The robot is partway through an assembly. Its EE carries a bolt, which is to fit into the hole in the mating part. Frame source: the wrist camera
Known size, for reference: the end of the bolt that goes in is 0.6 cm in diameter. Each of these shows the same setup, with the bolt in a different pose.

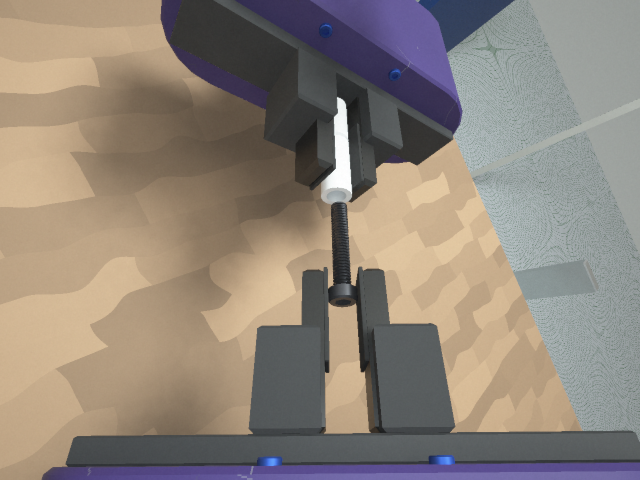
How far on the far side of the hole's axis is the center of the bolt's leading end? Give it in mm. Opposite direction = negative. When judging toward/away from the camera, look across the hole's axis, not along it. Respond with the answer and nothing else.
3

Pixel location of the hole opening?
[336, 196]

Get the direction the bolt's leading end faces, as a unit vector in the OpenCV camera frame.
[-0.01, -0.85, 0.52]

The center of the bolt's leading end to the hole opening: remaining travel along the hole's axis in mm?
2 mm

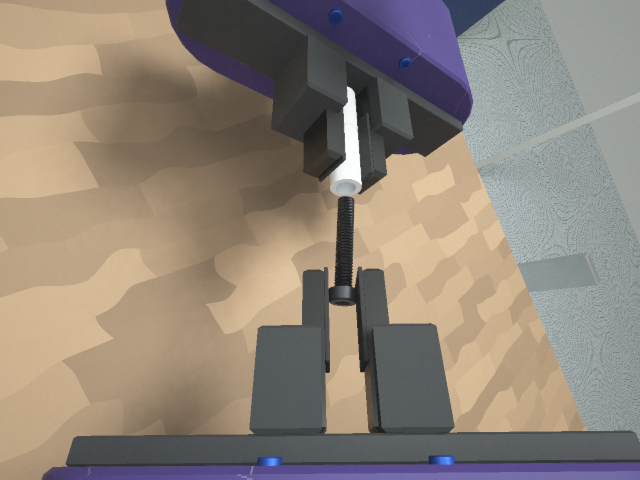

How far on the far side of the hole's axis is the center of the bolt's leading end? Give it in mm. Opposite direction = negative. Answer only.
3

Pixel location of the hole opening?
[345, 188]

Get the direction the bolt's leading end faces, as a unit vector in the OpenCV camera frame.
[0.06, -0.91, 0.40]

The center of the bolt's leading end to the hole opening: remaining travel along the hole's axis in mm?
3 mm

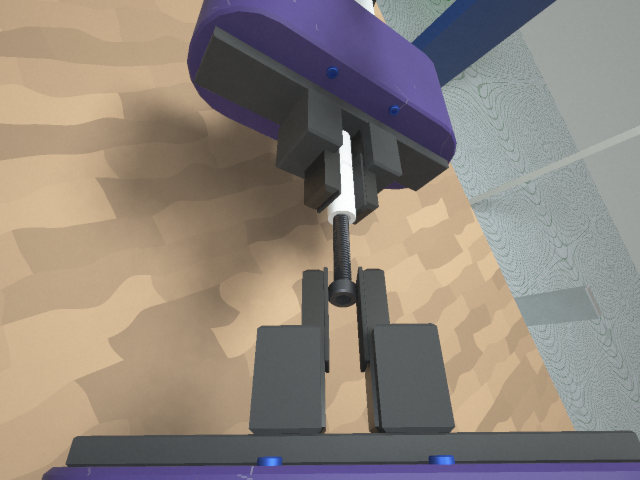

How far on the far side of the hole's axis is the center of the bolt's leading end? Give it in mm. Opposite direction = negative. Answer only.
-4

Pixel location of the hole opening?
[341, 218]

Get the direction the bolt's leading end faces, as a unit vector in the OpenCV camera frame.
[0.02, -0.71, 0.71]

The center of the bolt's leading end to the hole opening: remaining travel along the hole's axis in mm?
3 mm

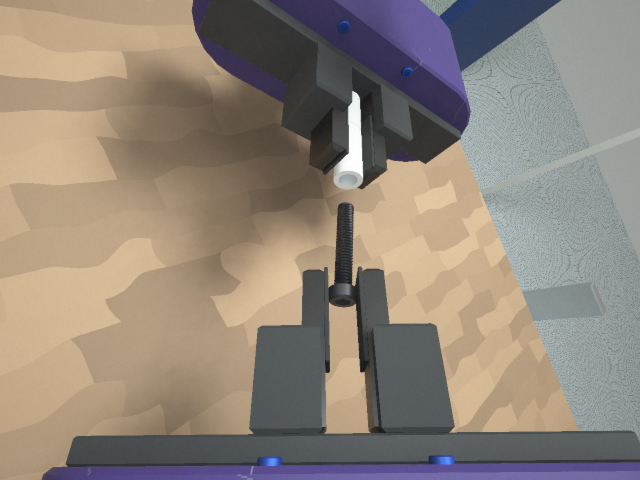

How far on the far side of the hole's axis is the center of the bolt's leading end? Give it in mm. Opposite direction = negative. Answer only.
1

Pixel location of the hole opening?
[348, 180]

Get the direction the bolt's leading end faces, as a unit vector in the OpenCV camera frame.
[0.06, -0.84, 0.53]

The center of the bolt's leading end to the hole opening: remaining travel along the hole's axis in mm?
11 mm

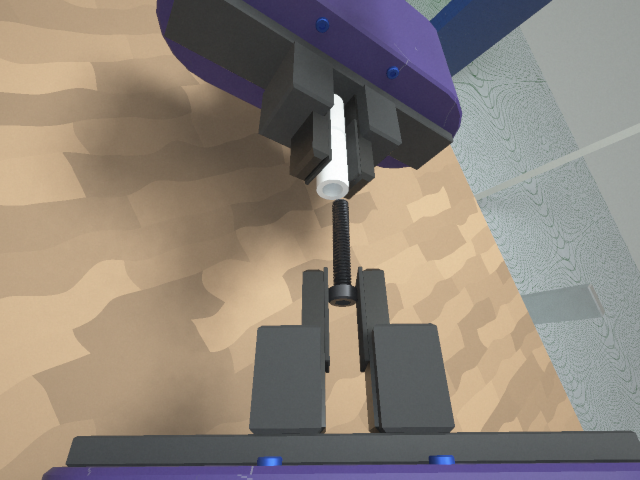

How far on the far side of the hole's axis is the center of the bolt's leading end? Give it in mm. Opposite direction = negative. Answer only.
7

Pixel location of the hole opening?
[332, 189]

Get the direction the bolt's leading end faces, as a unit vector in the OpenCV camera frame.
[0.01, -0.88, 0.47]

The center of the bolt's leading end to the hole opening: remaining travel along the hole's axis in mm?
0 mm

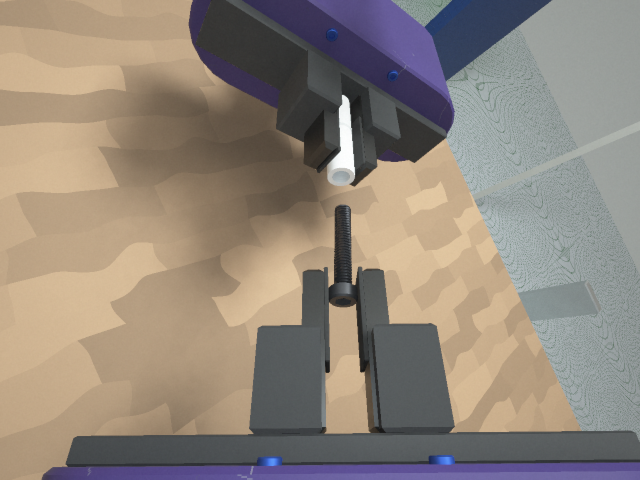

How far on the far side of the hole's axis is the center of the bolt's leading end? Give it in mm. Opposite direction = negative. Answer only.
-3

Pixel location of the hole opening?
[341, 177]

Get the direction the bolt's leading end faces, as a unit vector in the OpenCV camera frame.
[0.03, -0.82, 0.57]

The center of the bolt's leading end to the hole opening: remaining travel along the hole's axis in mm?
18 mm

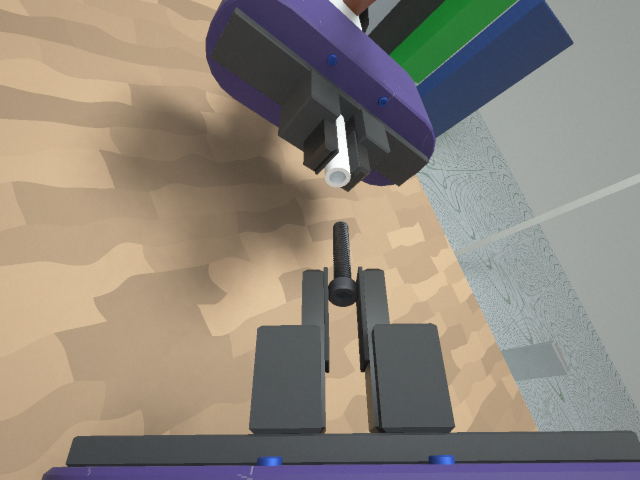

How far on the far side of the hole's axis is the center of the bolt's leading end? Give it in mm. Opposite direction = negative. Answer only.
2

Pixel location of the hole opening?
[337, 177]

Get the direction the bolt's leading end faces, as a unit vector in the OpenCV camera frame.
[0.02, -0.60, 0.80]

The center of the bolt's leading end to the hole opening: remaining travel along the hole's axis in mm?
27 mm
